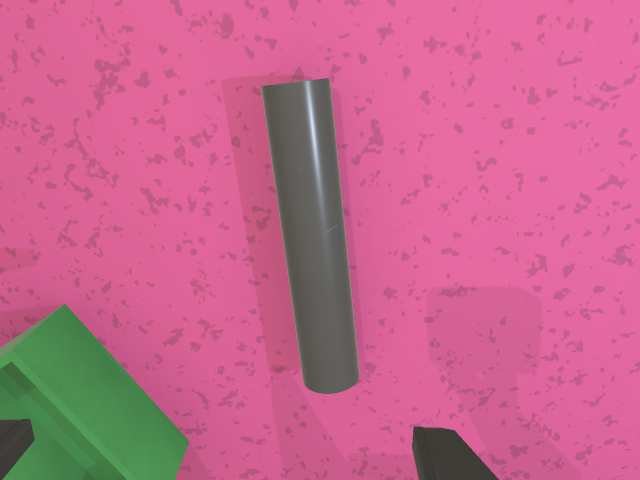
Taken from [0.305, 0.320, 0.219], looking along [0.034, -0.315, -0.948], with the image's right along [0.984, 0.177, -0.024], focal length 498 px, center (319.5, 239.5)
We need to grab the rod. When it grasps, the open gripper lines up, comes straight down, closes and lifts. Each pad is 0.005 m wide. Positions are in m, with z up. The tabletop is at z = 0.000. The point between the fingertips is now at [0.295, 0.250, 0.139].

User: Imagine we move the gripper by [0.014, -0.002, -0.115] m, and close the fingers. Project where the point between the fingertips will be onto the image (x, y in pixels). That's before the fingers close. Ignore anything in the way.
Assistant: [311, 253]

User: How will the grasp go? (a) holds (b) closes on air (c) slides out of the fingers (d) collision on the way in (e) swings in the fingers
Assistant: c
